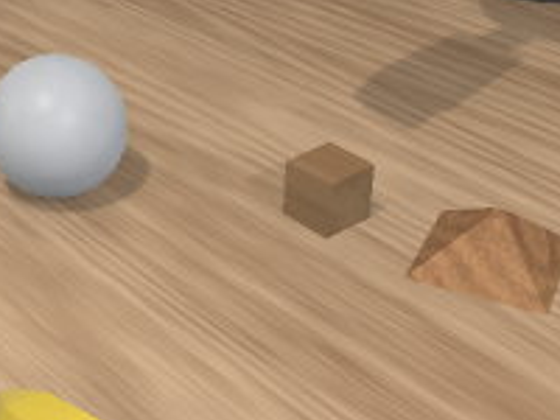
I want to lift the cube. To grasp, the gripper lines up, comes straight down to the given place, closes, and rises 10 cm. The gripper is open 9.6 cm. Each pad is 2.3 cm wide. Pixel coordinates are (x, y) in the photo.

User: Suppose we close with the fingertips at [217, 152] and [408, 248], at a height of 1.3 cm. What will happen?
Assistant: It's held firmly, and lifts cleanly.
